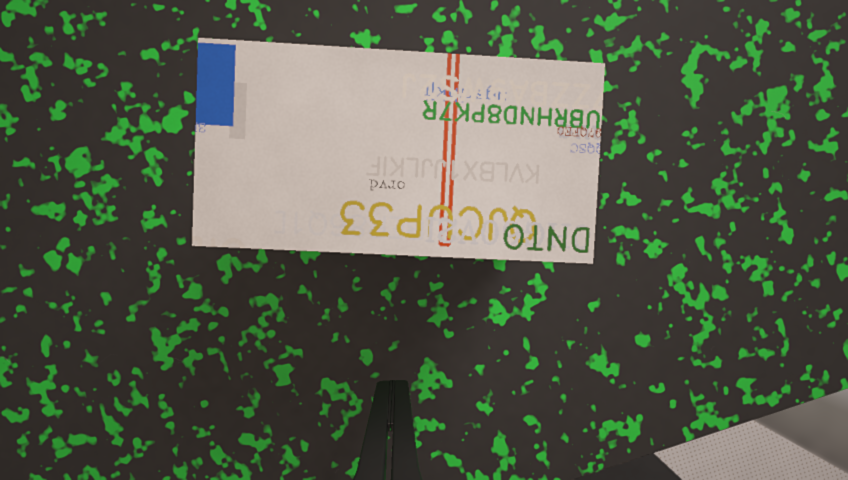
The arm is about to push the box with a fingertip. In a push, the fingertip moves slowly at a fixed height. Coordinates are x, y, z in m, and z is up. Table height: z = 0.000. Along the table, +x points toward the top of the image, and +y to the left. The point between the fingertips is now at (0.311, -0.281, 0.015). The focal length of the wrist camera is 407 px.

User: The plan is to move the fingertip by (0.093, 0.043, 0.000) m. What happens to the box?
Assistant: It slides, and turns clockwise by about 25° (seen from above).

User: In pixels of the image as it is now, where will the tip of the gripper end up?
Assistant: (295, 180)

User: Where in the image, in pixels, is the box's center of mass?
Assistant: (403, 173)

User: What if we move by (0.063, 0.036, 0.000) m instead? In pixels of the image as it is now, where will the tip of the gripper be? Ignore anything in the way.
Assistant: (312, 246)

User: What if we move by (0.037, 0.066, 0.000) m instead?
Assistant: (246, 303)
